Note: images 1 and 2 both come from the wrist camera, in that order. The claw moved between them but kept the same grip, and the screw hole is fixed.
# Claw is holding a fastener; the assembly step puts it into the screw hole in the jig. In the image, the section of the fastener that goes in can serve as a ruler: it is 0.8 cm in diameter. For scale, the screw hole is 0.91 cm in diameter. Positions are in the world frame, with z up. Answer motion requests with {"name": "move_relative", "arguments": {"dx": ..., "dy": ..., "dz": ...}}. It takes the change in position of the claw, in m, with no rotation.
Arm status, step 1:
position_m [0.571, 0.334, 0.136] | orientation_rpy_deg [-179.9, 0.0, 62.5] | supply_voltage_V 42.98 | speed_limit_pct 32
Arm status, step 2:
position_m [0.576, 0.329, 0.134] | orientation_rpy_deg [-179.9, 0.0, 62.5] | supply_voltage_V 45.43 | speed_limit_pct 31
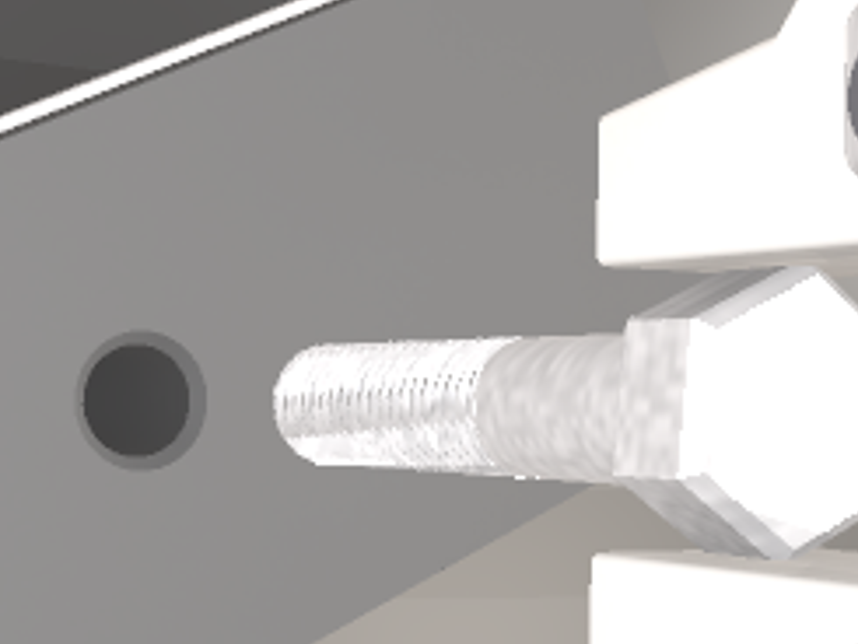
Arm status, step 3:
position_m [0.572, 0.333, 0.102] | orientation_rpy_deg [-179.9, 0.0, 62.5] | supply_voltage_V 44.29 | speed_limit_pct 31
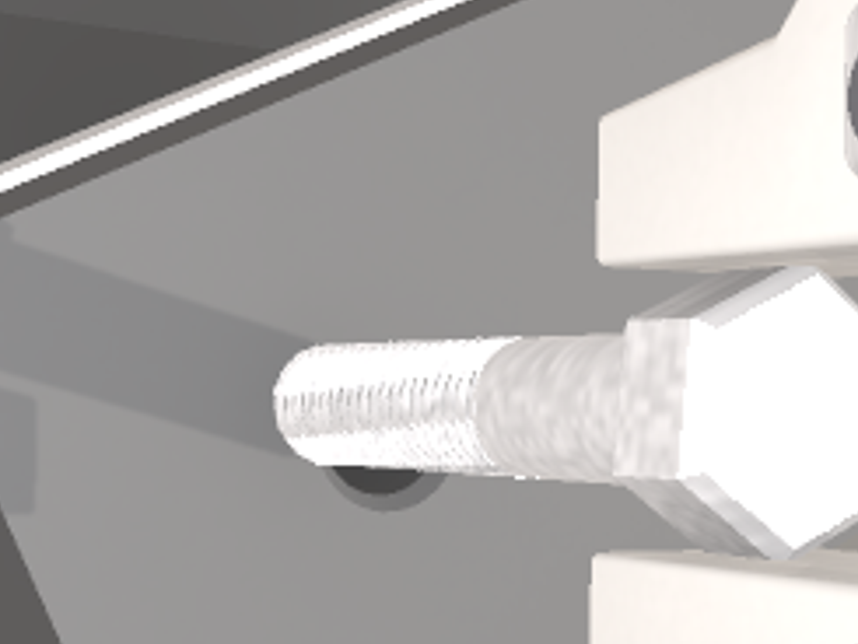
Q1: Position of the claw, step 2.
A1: [0.576, 0.329, 0.134]

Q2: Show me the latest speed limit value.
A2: 31%

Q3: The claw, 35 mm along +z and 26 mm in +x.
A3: {"name": "move_relative", "arguments": {"dx": 0.026, "dy": 0.000, "dz": 0.035}}
